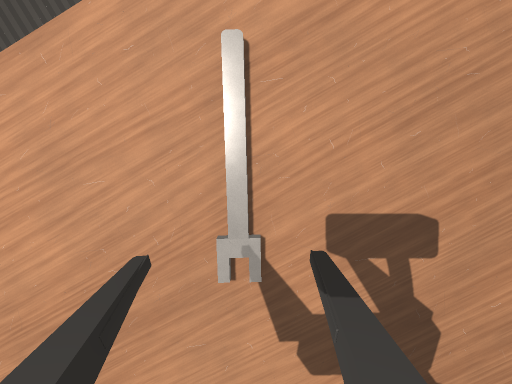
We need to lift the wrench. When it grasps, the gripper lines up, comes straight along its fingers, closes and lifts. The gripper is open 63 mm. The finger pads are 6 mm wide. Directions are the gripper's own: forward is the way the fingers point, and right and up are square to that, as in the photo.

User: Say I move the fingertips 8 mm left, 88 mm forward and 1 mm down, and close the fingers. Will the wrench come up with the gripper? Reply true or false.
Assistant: true

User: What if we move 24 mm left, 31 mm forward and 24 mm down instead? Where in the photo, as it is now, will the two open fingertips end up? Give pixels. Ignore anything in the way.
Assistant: (139, 254) and (252, 251)

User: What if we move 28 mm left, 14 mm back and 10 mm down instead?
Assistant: (64, 311) and (238, 307)

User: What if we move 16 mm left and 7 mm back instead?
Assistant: (99, 273) and (269, 268)
